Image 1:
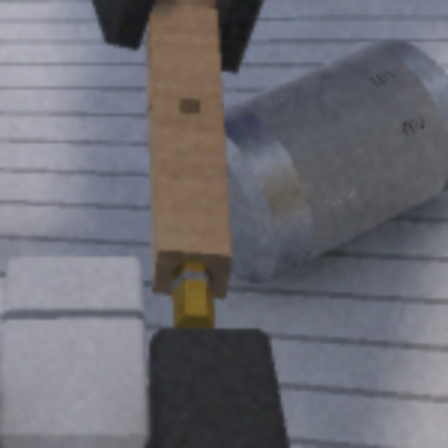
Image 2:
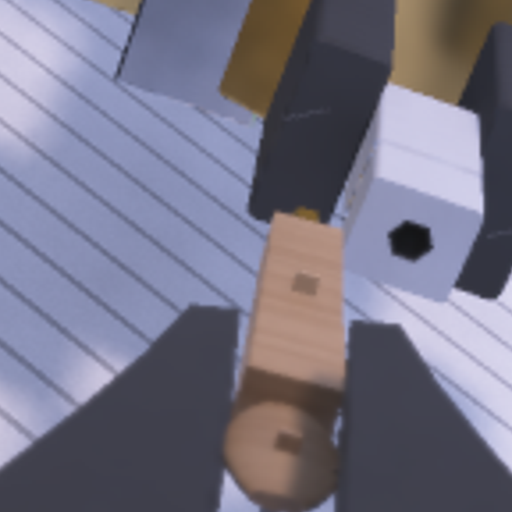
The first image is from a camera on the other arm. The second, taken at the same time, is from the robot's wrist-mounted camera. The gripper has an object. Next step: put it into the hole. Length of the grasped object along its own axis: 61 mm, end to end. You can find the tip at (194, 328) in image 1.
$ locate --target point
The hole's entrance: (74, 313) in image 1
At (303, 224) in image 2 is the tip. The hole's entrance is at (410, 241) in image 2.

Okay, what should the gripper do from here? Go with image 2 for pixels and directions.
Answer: Swing the object's back end 10° farther from the camera, pivoting on its tip. Turn it 5° clockwise, as seen from its back end. Move the object 10 mm right and 1 mm farther from the camera. Then guide it straight in.
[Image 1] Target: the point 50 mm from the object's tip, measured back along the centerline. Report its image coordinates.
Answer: (180, 6)
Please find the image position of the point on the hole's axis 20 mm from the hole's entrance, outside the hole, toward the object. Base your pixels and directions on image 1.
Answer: (76, 193)
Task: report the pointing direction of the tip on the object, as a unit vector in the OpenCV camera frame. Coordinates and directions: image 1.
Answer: [-0.03, 0.45, -0.89]
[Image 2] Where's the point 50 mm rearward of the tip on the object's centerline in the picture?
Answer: (283, 437)
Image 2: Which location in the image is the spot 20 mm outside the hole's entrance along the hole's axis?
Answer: (407, 349)
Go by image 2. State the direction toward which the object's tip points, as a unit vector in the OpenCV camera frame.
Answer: [0.05, -0.28, 0.96]
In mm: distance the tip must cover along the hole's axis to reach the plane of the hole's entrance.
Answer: 0 mm
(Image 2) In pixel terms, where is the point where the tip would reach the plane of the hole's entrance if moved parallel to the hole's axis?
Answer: (304, 222)
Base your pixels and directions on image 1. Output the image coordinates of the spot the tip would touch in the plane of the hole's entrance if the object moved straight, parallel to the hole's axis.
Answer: (194, 331)
